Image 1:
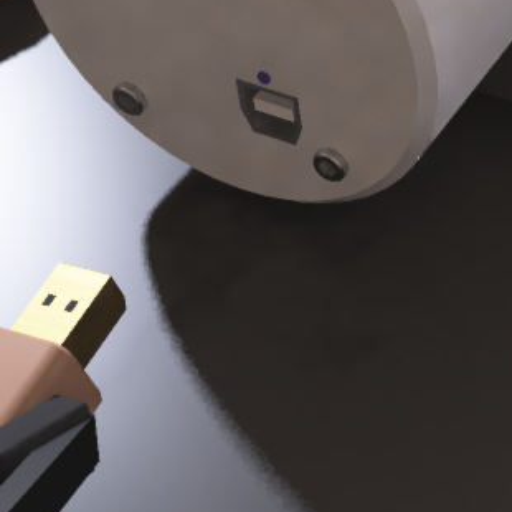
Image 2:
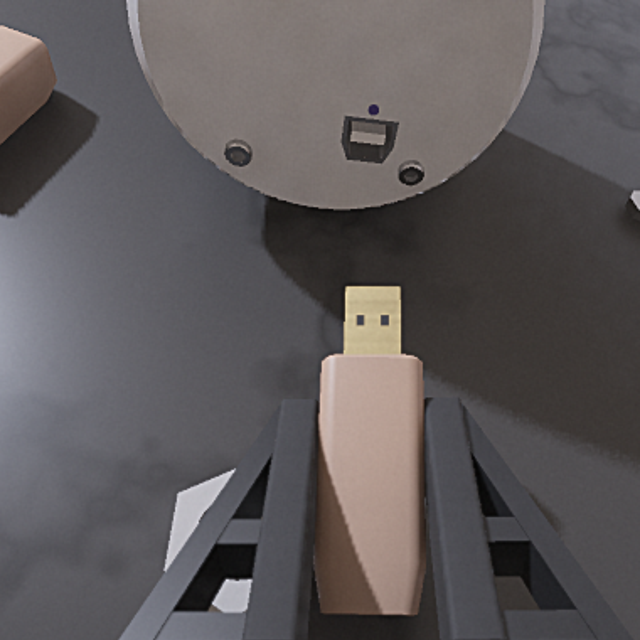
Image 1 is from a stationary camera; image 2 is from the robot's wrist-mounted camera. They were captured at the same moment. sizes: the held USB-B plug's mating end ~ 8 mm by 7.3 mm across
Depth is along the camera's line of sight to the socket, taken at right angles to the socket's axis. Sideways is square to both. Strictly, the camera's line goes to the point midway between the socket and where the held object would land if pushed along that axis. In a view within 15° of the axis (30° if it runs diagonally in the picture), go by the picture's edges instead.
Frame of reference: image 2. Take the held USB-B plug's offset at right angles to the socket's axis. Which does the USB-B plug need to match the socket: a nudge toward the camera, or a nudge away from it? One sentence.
It needs a nudge away from the camera.
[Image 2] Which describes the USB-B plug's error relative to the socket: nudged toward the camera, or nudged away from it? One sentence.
It's nudged toward the camera.
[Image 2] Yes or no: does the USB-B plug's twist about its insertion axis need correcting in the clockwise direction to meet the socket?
Yes
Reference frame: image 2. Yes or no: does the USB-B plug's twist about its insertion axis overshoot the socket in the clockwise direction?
No
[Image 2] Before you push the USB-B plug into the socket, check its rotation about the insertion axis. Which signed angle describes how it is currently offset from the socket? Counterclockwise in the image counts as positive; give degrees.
+9°
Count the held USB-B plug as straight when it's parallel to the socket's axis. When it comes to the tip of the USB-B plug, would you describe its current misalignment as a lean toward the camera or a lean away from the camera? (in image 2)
Toward
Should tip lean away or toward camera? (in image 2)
away
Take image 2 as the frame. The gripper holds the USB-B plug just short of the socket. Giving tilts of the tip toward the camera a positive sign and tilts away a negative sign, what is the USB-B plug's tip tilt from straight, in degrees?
+10°
